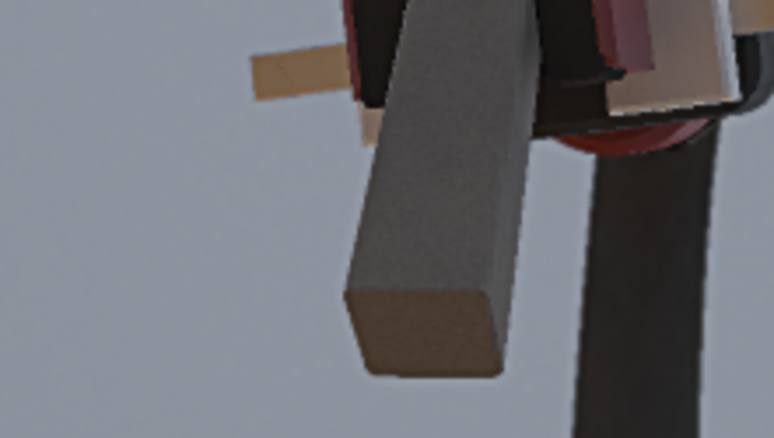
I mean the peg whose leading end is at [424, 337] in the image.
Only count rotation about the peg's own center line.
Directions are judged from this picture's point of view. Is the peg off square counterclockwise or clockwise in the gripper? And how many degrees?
clockwise, 9°
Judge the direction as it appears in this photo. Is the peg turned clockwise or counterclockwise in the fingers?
clockwise
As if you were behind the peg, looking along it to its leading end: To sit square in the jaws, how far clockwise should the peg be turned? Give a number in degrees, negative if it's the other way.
9
